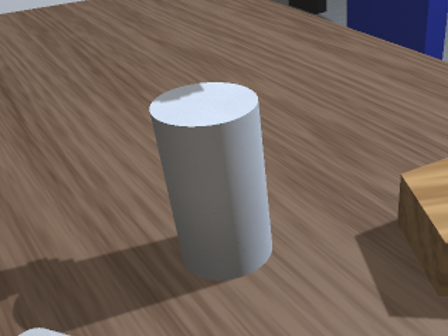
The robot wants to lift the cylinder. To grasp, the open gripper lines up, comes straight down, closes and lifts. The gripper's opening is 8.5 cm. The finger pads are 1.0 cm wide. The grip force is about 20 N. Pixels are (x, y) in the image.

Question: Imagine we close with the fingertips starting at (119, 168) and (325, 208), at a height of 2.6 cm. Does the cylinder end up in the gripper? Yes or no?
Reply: Yes
